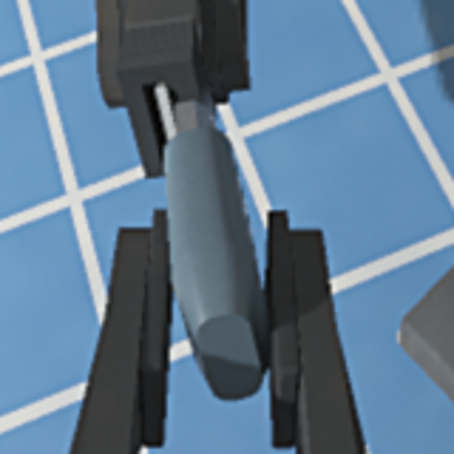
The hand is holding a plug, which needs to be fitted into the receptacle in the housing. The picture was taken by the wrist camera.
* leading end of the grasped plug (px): (201, 144)
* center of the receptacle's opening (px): (167, 122)
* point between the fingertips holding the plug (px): (220, 245)
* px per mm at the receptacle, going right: 7.0
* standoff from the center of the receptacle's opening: 8 mm
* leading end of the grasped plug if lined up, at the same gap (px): (164, 161)
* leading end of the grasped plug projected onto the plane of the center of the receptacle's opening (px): (203, 105)
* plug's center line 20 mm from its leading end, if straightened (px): (197, 262)
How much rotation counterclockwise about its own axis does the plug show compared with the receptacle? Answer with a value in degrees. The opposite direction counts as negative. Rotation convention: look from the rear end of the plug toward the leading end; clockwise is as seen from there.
1.5
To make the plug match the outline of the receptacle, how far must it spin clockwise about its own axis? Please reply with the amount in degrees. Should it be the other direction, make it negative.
1.5
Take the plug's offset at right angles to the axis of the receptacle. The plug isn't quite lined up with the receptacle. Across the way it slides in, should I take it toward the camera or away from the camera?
away
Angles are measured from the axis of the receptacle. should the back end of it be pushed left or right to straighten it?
left
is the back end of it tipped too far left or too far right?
right
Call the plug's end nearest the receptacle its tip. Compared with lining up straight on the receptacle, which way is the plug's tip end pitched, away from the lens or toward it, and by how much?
Away from the lens, 7.6°
